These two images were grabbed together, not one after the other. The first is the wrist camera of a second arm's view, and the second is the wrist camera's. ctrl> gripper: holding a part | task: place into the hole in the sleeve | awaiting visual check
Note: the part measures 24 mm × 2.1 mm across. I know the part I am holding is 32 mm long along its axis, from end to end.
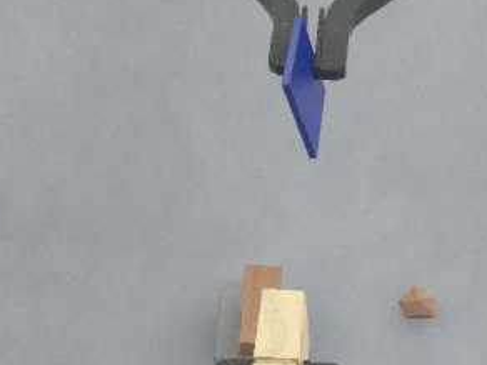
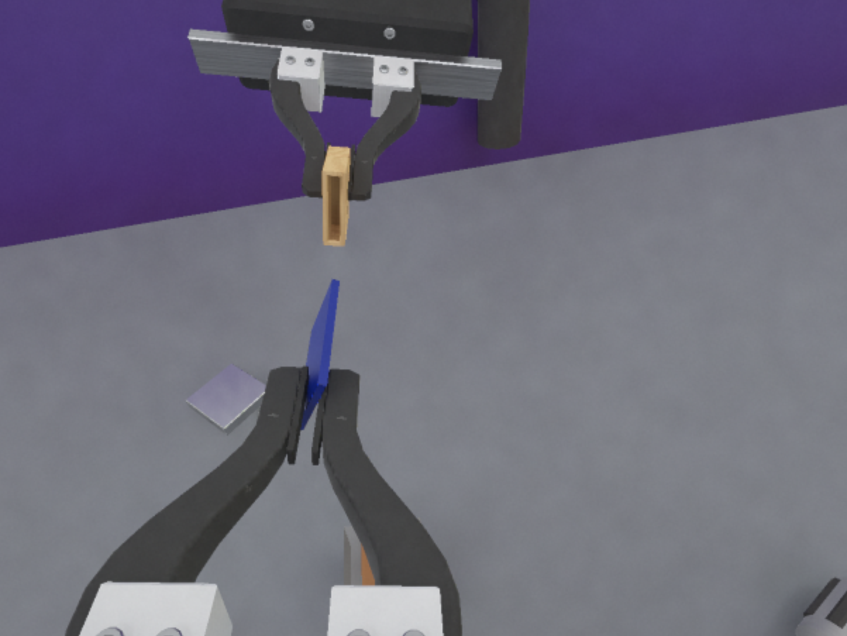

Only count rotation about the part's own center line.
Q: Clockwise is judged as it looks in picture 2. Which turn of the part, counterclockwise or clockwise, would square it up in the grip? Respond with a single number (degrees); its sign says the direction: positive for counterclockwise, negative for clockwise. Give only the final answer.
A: +16
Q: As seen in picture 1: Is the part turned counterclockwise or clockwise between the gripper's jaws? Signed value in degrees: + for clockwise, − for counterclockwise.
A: -16
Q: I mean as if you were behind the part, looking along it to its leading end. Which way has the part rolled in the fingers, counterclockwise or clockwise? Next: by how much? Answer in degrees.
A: Clockwise, 16 deg
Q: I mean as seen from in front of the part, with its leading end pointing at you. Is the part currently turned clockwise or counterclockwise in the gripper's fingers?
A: Counterclockwise
